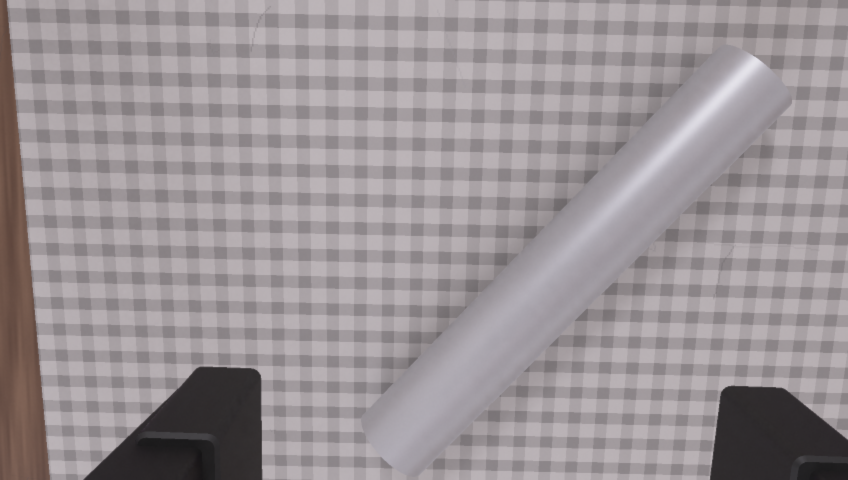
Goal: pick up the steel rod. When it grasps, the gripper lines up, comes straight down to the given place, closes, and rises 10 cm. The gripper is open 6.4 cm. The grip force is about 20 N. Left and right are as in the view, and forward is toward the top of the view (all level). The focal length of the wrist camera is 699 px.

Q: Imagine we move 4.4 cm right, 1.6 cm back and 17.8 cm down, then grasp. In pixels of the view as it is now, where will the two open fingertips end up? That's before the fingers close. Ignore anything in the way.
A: [480, 260] and [642, 266]

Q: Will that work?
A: No
